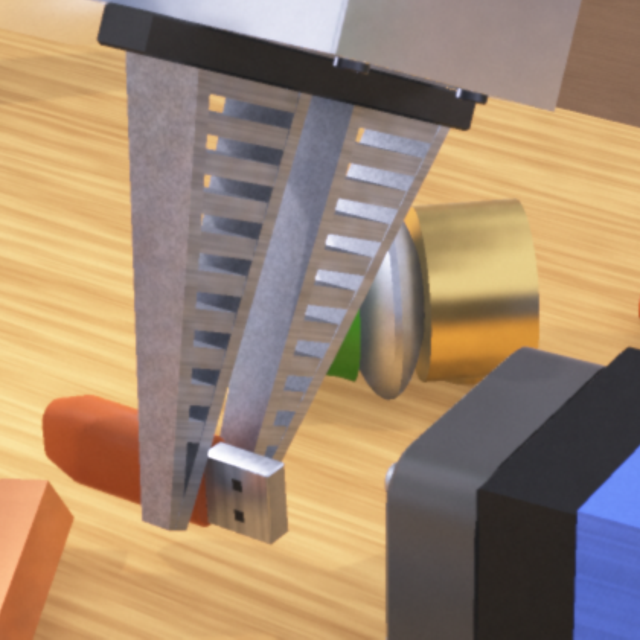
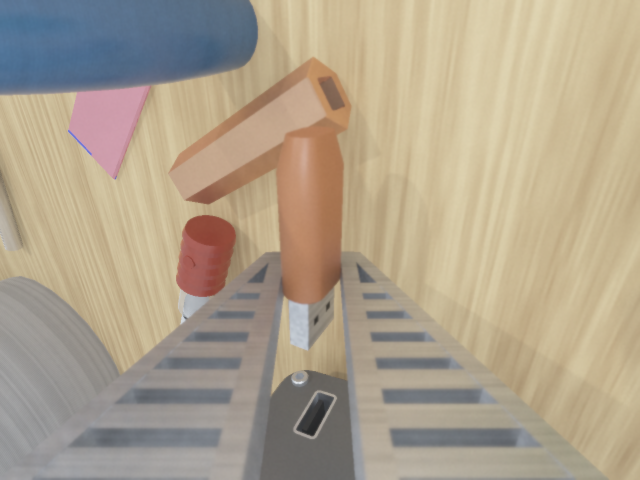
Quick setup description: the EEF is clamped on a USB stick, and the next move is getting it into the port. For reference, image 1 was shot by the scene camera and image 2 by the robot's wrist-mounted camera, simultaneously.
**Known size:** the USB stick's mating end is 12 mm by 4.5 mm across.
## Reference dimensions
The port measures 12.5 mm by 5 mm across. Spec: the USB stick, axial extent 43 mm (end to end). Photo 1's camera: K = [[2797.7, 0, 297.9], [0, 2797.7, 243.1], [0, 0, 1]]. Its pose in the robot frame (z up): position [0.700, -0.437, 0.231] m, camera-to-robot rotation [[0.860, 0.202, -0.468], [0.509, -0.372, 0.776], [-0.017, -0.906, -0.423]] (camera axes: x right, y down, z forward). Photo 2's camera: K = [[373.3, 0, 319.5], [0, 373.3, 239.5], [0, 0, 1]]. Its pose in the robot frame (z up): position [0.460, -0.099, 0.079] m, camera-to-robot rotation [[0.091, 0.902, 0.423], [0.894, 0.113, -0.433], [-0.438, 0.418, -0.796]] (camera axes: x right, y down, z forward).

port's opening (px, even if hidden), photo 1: [432, 558]
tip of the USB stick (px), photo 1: [278, 504]
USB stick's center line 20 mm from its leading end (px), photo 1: [171, 468]
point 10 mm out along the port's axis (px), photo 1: [370, 540]
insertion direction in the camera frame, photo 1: [0.86, 0.20, -0.47]
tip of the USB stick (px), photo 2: [313, 331]
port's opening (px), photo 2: [315, 413]
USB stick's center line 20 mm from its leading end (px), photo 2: [312, 250]
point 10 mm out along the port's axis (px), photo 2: [311, 383]
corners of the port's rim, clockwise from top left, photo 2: [318, 391], [335, 397], [313, 437], [295, 430]
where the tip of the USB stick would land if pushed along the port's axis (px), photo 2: [323, 416]
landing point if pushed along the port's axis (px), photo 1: [439, 550]
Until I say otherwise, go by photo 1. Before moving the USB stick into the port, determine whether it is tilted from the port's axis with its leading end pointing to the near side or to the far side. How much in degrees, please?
5 degrees to the near side
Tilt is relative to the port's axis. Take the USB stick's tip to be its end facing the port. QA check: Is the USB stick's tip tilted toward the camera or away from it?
The tip is tilted 5° toward the camera.
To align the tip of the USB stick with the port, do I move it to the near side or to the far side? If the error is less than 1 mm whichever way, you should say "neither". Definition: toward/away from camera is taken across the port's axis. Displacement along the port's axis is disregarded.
near side
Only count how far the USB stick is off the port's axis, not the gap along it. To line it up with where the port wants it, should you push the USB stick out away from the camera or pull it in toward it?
Pull in
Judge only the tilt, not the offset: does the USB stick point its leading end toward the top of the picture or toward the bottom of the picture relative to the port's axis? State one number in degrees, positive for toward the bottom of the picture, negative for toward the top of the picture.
2
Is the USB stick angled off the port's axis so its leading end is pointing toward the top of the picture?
no
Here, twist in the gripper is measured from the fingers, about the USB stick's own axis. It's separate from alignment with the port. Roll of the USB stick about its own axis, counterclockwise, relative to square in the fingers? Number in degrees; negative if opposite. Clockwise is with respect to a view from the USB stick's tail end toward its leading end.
-28
